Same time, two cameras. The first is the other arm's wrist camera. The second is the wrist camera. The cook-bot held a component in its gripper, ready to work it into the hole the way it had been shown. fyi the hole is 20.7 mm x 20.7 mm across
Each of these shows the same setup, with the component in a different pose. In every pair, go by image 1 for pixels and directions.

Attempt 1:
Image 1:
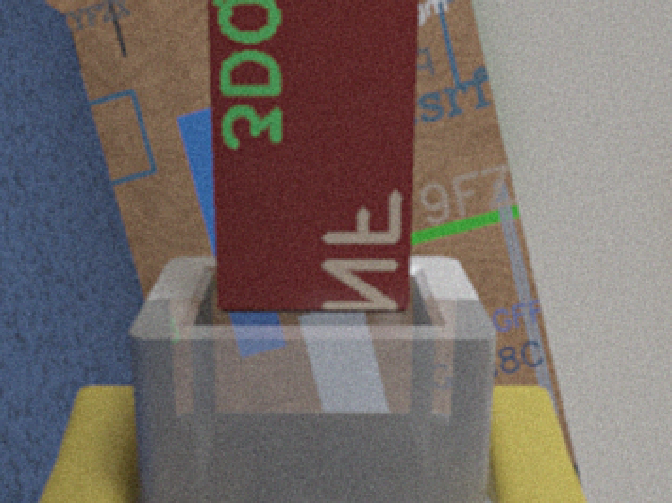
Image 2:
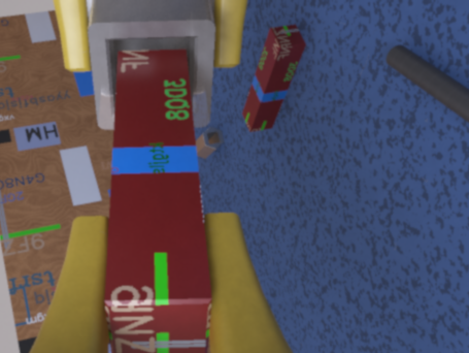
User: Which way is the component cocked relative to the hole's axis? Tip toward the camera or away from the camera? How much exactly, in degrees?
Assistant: 0°

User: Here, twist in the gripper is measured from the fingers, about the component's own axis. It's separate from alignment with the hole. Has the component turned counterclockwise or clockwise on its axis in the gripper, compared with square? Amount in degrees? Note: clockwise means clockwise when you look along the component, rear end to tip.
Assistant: 0°

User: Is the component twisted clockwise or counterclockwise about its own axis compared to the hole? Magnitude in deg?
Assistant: 0°

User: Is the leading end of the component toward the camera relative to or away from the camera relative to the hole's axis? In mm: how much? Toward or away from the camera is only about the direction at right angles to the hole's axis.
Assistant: 0 mm

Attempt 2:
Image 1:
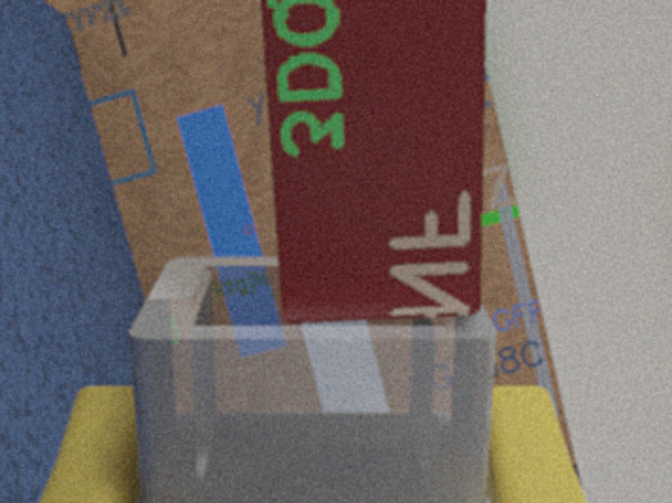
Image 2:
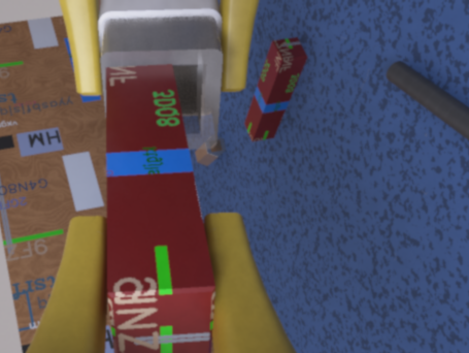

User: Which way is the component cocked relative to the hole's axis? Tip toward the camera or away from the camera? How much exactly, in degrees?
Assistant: 4° away

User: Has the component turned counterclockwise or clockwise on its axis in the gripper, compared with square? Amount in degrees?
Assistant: 0°

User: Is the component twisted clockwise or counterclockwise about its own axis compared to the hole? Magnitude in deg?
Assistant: 0°

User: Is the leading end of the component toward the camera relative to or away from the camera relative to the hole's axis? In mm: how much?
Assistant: 3 mm toward
